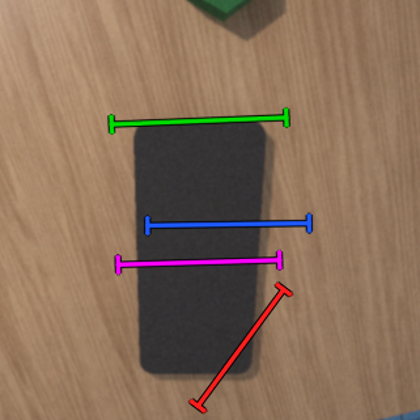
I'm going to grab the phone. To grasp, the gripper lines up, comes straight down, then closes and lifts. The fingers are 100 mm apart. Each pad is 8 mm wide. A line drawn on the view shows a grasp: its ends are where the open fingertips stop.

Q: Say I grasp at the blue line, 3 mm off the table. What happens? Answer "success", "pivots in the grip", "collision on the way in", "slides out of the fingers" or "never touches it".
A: collision on the way in
